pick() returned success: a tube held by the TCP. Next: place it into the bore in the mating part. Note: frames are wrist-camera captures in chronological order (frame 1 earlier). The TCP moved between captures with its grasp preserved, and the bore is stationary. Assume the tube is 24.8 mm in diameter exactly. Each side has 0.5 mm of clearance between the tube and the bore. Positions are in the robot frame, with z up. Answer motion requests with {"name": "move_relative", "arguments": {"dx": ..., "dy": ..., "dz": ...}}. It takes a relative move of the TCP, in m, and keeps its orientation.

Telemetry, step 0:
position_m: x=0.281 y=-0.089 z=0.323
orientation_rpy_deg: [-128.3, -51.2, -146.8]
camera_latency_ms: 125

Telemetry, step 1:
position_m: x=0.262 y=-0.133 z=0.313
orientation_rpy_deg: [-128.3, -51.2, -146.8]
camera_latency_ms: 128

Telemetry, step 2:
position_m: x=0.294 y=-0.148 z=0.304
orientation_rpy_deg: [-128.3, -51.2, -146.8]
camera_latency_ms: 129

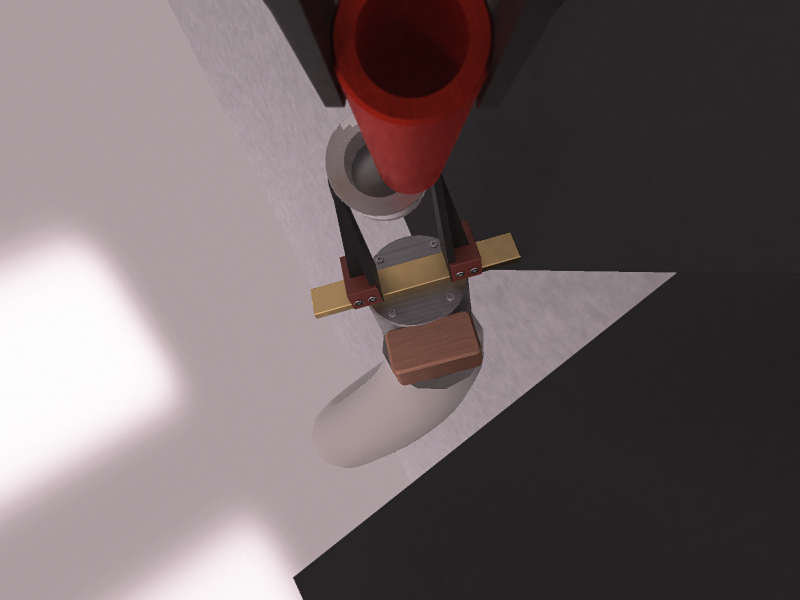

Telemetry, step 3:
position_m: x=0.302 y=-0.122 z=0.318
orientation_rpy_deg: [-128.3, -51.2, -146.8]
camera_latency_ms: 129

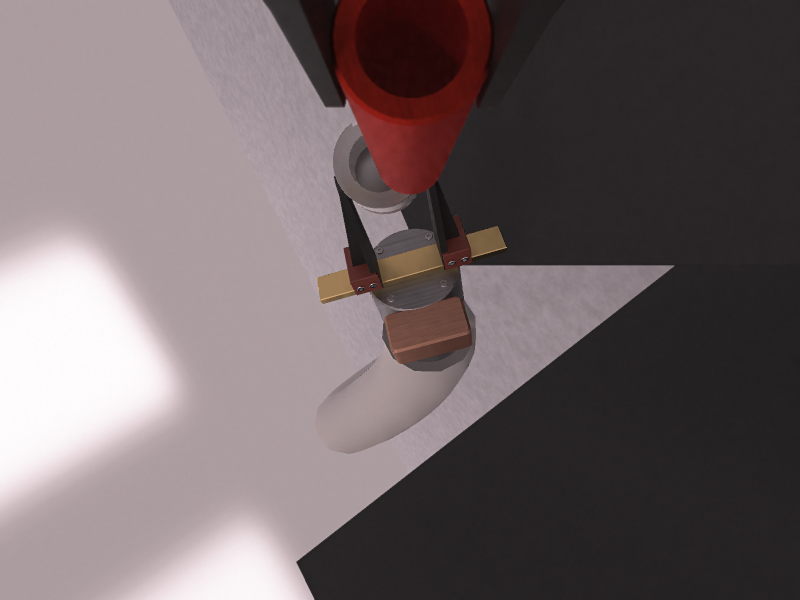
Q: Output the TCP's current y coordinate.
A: -0.122 m
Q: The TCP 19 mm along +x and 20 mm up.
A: {"name": "move_relative", "arguments": {"dx": 0.019, "dy": 0.000, "dz": 0.020}}
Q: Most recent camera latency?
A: 129 ms
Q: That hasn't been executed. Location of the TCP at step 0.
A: x=0.281 y=-0.089 z=0.323
